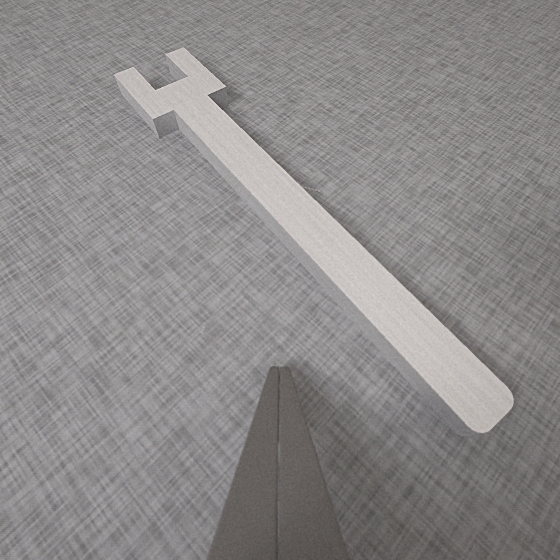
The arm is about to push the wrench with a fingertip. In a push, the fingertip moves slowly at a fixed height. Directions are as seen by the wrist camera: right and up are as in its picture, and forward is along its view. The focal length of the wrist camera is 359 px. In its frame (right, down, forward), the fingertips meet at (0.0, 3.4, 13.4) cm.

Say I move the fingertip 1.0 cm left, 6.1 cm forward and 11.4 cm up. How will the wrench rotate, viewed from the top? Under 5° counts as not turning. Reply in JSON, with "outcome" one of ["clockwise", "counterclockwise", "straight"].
{"outcome": "straight"}
